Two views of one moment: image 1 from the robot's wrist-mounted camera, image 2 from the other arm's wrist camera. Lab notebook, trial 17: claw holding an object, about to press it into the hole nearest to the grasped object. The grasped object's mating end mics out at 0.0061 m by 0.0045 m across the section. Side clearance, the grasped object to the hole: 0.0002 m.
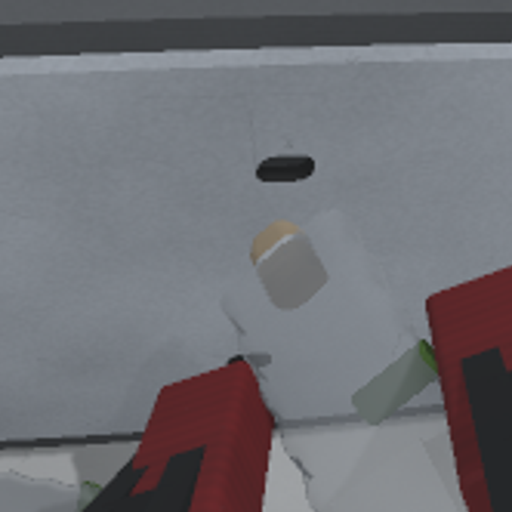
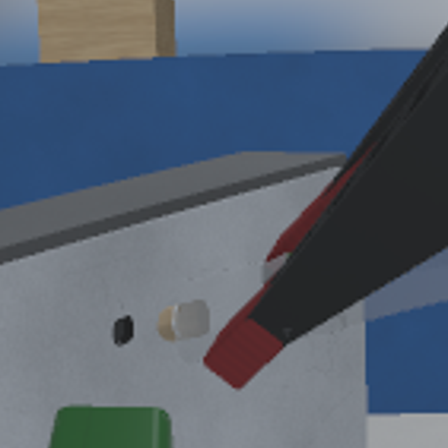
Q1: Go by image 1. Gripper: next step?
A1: Swing the object's tail end 13° to the left and 12° further from the camera, pivoting on its tip. Twist it 42° clockwise, as seen from its tail end. Move the object 2.6 mm to the right and 3.0 mm further from the camera. Then guide it straight in.
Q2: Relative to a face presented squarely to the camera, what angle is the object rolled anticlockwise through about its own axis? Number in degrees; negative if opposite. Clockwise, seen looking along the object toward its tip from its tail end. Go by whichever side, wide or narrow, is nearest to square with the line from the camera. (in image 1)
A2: 20
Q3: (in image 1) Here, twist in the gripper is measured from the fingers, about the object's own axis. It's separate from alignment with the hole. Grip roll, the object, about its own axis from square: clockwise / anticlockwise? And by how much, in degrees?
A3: 18° anticlockwise
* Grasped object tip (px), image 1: (273, 236)
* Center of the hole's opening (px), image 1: (285, 169)
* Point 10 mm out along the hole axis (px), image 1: (299, 244)
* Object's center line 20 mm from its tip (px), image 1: (346, 377)
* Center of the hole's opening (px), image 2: (123, 330)
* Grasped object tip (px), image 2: (162, 326)
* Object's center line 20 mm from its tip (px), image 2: (269, 301)
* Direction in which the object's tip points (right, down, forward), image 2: [-0.93, 0.20, 0.31]
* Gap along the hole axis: 10.4 mm
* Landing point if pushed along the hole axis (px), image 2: (112, 321)
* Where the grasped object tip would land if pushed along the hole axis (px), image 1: (259, 157)
